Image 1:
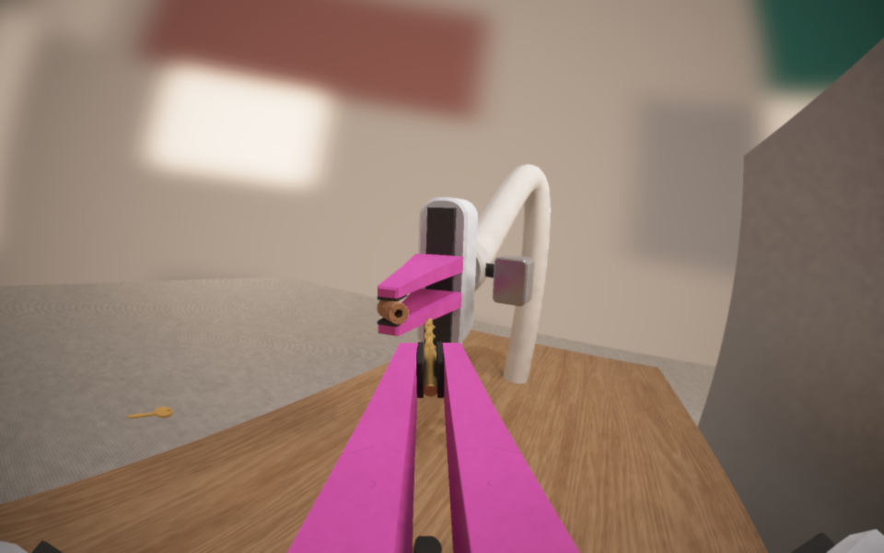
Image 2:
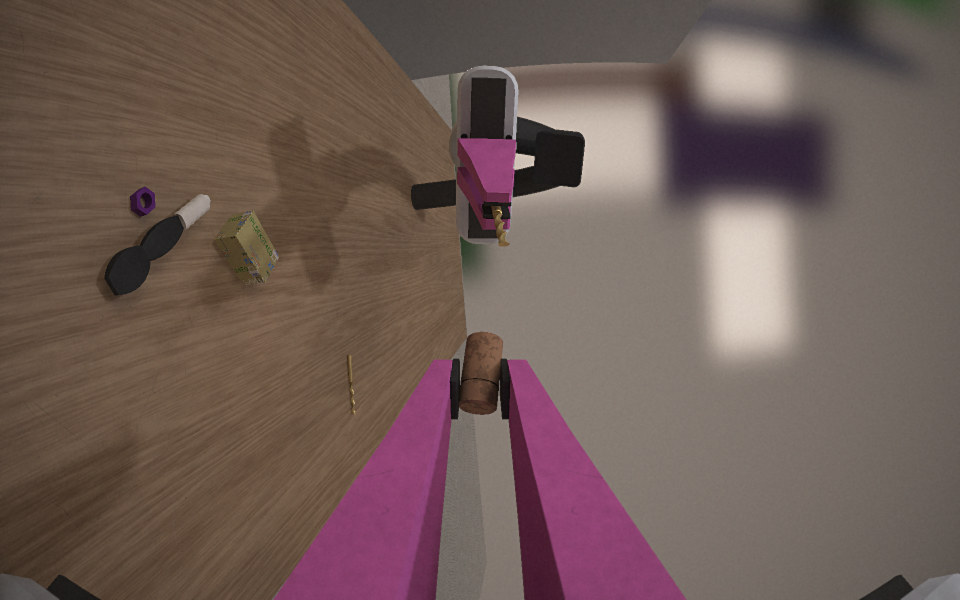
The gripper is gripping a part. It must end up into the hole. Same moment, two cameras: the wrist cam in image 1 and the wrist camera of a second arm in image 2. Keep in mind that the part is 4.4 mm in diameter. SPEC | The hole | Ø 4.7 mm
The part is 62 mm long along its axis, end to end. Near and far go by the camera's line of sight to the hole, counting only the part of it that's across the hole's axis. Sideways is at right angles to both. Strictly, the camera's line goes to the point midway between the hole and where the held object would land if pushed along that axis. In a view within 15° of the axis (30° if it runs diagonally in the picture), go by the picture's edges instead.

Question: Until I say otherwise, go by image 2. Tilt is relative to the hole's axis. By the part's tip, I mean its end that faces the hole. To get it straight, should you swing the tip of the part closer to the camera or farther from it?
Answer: farther

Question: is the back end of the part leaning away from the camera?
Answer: yes
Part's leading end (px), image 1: [430, 322]
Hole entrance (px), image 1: [398, 313]
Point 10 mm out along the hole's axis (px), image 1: [404, 316]
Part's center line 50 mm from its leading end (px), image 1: [430, 373]
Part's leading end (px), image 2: [504, 244]
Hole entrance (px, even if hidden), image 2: [485, 340]
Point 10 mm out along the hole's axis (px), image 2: [488, 314]
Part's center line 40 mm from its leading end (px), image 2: [496, 210]
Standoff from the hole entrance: 42.8 mm
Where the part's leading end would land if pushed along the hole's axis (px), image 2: [494, 341]
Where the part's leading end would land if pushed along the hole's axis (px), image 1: [398, 308]
